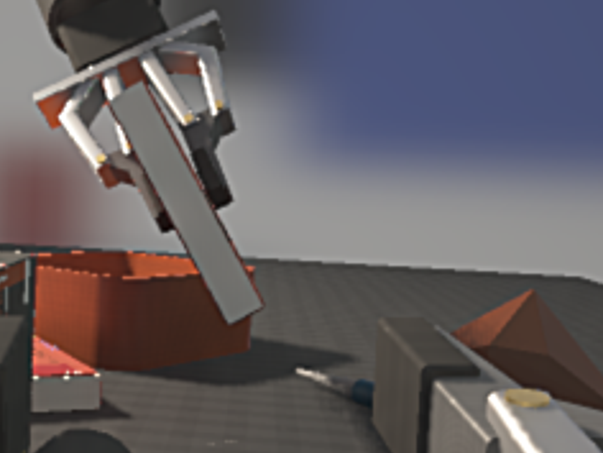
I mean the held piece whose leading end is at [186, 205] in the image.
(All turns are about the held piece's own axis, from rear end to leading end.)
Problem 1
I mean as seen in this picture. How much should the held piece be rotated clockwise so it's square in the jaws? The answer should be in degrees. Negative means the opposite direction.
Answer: 4

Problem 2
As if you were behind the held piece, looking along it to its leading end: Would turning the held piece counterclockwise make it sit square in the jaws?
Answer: yes
